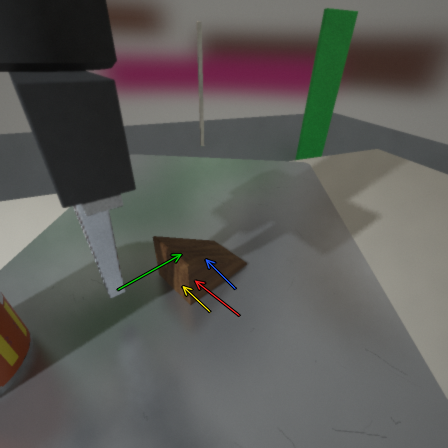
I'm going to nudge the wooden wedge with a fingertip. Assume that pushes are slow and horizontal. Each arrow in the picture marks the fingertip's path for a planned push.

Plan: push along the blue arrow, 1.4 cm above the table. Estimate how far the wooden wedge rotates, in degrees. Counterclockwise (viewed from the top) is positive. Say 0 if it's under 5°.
27

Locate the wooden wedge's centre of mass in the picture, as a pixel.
[195, 263]
